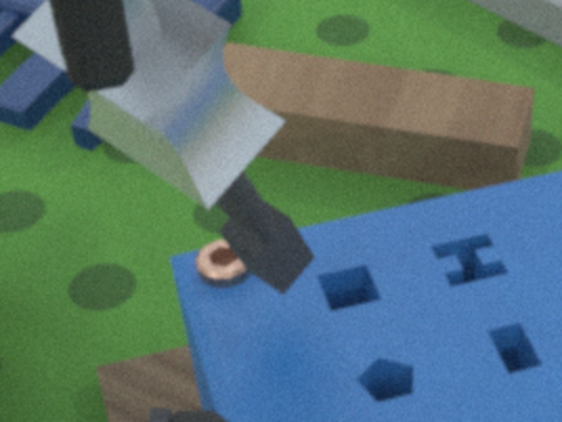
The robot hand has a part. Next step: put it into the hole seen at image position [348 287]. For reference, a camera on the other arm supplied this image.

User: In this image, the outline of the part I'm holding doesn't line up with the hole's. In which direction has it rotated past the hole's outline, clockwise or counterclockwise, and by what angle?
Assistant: Counterclockwise, 30°.
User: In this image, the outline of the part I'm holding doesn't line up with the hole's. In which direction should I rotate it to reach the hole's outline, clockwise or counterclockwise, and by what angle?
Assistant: Clockwise, 30°.
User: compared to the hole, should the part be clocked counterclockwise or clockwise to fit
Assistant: clockwise
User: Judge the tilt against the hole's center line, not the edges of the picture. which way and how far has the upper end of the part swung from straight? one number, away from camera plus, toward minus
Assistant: -16°
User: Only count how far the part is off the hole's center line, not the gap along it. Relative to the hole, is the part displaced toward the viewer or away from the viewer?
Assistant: Toward the viewer
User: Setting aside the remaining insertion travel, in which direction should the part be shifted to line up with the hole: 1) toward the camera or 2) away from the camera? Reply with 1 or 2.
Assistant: 2
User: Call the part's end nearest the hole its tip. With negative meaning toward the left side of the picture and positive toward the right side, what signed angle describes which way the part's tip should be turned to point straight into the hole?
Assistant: -15°
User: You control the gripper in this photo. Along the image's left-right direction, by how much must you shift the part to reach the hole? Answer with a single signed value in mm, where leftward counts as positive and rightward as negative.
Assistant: -7 mm
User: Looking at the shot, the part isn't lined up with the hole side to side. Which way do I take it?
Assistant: Right
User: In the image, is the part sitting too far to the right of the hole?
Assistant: No
